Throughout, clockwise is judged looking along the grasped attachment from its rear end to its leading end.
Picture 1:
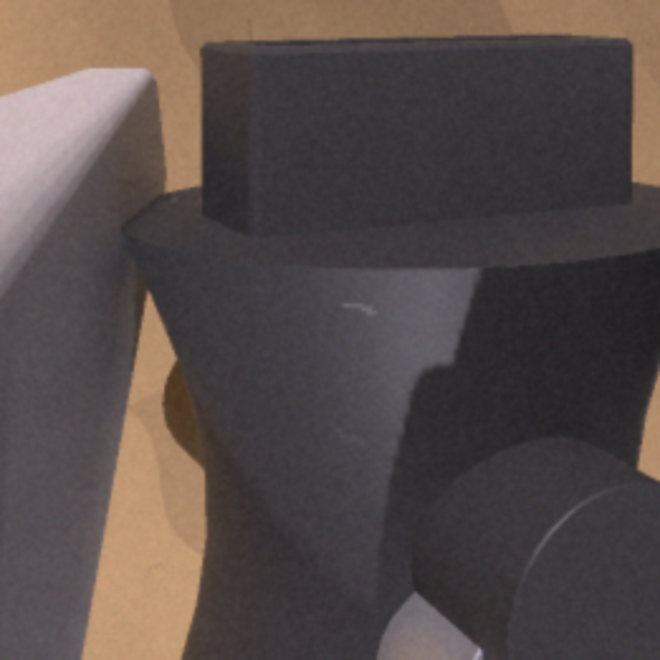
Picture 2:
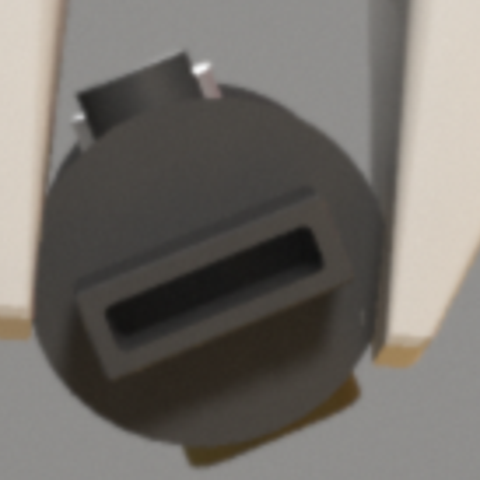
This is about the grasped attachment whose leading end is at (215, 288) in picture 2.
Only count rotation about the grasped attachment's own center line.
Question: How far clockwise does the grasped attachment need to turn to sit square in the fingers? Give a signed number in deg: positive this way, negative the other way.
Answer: -27
